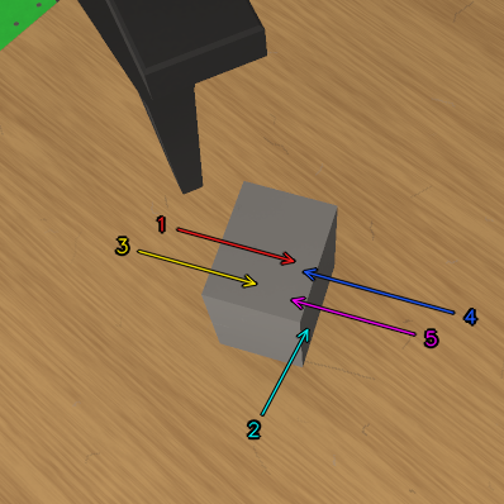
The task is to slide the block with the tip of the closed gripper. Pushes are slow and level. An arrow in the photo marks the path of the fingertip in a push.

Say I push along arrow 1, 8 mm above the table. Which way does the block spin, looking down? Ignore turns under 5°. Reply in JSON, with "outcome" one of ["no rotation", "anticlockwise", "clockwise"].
{"outcome": "clockwise"}
